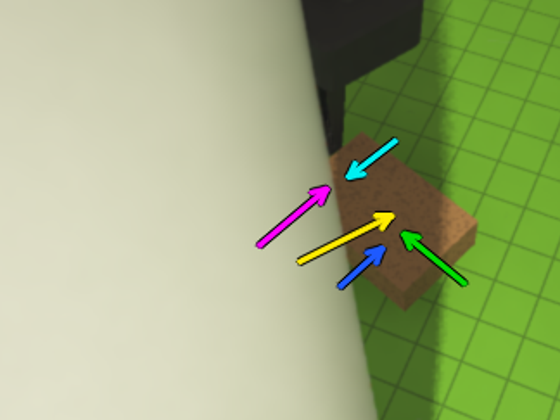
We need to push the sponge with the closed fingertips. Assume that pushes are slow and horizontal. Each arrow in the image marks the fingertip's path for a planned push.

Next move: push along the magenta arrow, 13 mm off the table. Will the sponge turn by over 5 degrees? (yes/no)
yes
